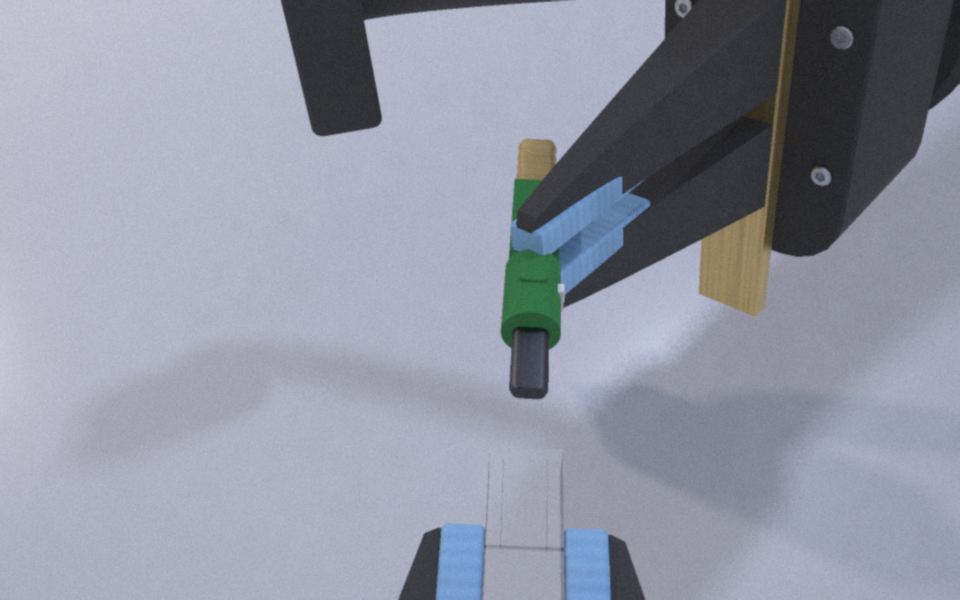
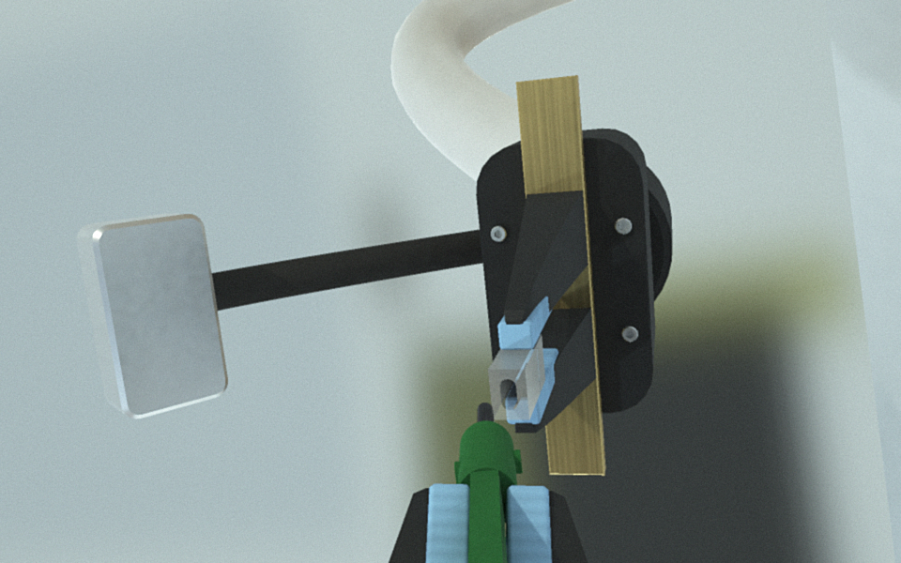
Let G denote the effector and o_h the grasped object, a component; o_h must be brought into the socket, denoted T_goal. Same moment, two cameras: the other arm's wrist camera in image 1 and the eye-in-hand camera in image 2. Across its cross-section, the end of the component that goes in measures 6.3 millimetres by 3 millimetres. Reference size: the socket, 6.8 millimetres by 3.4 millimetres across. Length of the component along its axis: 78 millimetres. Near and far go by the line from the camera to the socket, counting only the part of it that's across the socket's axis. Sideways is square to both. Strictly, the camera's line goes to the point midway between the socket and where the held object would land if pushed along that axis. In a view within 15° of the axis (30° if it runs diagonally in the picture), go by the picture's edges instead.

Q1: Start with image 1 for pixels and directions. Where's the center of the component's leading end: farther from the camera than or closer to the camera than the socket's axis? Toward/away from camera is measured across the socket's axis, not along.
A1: Closer
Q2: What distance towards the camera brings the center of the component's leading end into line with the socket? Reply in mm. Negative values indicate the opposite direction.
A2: -2.6
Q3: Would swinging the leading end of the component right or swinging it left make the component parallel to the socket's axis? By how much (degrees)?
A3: Right, 1°
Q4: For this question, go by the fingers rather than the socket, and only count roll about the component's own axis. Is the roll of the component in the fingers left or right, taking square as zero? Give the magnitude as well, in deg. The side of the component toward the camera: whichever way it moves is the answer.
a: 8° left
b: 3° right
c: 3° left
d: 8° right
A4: d
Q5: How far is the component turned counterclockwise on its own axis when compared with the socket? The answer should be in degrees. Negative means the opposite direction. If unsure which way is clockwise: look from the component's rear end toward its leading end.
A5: 1
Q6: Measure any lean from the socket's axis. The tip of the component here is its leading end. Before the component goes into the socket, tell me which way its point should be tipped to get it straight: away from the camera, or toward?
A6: Away
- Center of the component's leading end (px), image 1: (528, 393)
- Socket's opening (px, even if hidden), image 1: (525, 460)
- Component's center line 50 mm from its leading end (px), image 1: (534, 216)
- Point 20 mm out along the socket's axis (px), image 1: (527, 352)
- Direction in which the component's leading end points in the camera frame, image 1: [-0.07, 0.63, -0.77]
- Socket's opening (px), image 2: (508, 394)
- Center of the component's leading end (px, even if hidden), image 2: (486, 415)
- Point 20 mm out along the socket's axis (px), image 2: (488, 435)
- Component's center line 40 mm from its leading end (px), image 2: (488, 524)
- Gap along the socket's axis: 10.4 mm
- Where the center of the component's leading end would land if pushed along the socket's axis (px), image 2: (496, 396)
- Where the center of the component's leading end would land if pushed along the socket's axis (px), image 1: (527, 452)
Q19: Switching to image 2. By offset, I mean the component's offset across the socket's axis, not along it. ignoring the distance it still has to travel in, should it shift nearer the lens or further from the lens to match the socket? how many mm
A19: nearer the lens, 1.5 mm
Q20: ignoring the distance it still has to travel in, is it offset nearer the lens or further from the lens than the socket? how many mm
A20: further from the lens, 1.5 mm
